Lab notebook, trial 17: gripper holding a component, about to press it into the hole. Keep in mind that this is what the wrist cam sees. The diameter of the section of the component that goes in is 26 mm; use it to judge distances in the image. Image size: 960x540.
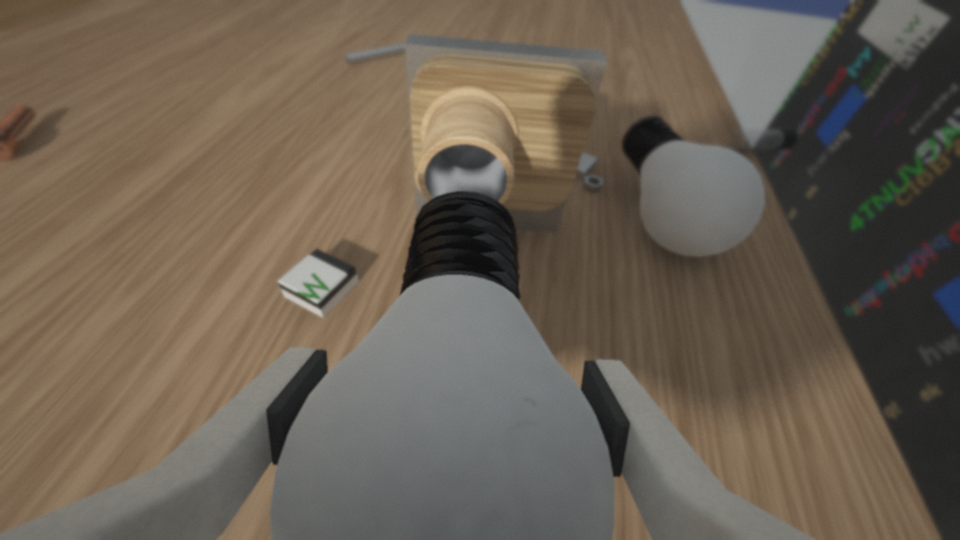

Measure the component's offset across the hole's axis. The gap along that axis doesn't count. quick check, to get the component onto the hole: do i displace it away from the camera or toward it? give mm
away from the camera, 9.7 mm
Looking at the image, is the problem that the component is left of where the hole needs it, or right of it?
It's right of it.
